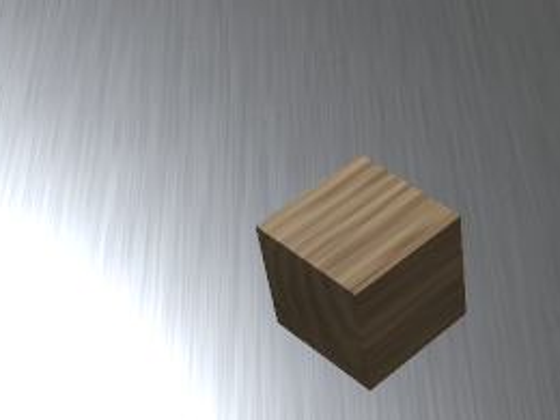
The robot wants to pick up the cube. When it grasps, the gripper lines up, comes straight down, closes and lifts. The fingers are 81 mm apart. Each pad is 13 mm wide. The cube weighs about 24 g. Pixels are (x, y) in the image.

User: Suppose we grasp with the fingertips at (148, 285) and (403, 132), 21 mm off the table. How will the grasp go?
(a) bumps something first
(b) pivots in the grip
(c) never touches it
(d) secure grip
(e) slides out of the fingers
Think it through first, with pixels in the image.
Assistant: Way in: clear.
Between the pads: nothing. They close 5 mm to the side of it.
Answer: c
